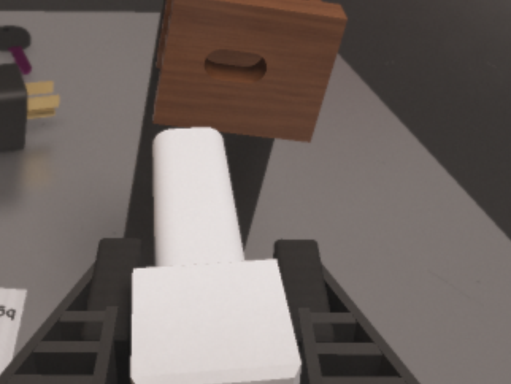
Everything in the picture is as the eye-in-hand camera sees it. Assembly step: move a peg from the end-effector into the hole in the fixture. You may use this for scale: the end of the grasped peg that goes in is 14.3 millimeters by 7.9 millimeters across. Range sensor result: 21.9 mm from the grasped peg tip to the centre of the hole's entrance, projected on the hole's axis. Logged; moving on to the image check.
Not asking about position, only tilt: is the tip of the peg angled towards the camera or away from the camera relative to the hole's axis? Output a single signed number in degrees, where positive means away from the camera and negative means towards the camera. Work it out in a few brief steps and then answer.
If it were straight, the peg would be seen about 38° from end-on
It's seen about 37° from end-on
Its rear end leans 38 - 37 = 1° towards the camera, so its tip points away from the camera
So: 1

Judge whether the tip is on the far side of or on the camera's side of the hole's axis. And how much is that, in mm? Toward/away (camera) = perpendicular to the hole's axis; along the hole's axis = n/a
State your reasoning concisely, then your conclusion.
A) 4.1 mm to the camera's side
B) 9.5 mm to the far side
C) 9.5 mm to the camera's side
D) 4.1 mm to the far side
Tip at (188, 144), hole at (235, 66)
Gap along the axis ≈ 21.9 mm
Pushed straight in, it lands at (187, 85)
Its miss has a component of 15.2 px away from the camera
Scale that way ≈ 3.7 px/mm
Offset = 15.2 / 3.7 = 4.1 mm
So: D

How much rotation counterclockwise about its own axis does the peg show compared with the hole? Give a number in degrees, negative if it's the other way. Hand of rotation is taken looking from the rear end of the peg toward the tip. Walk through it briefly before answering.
Across its tip, its midline runs from (153, 146) to (222, 142)
Matched to the hole, that would run from (153, 141) to (222, 147)
So it's rolled about 10° counterclockwise
So: 10

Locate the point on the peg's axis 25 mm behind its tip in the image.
(197, 234)

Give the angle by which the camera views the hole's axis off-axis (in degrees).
31

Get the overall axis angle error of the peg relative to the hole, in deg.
3
